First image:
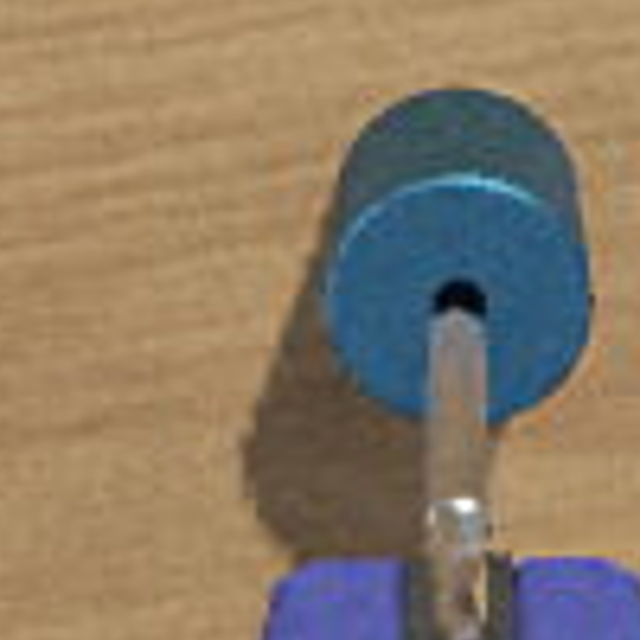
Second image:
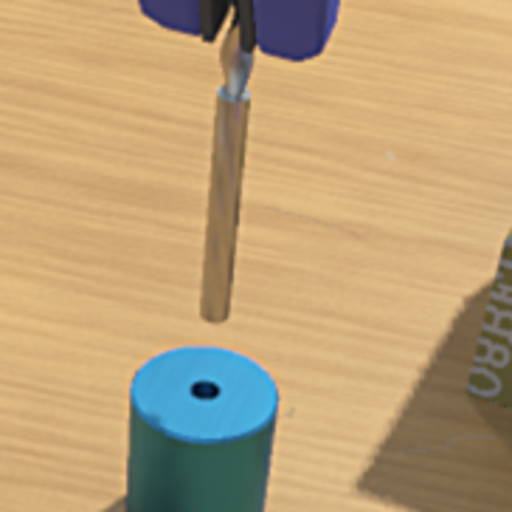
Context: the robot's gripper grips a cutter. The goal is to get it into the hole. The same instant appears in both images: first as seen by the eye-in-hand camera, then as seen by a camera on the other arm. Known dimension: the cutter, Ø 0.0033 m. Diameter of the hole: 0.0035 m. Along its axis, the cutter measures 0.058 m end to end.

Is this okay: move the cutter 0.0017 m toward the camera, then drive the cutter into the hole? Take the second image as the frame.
Yes. It's already straight, so go ahead.
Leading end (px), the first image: [455, 335]
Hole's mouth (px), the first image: [459, 306]
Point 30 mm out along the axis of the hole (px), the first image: [462, 516]
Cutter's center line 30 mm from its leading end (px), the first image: [459, 565]
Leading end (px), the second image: [214, 316]
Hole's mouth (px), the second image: [205, 390]
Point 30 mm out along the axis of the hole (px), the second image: [225, 148]
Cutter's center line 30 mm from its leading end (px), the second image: [237, 52]
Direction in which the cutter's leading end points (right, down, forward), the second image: [-0.08, 0.68, 0.72]
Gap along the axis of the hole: 0.0089 m
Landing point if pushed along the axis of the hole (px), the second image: [208, 381]
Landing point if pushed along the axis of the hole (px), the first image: [455, 281]
